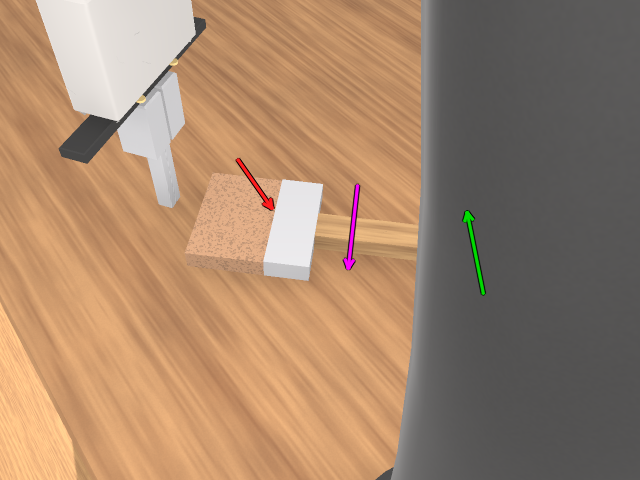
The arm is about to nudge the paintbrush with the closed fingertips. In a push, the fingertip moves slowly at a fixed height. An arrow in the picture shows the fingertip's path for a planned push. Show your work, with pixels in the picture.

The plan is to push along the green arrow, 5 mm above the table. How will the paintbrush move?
Center of mass: [310, 229]
Path: [483, 293] to [467, 212]
Looking along the push, its line passes 99 mm right of the center of mass.
Pushing on the right turns it counterclockwise.
Answer: It slides, and turns counterclockwise by about 20° (seen from above).
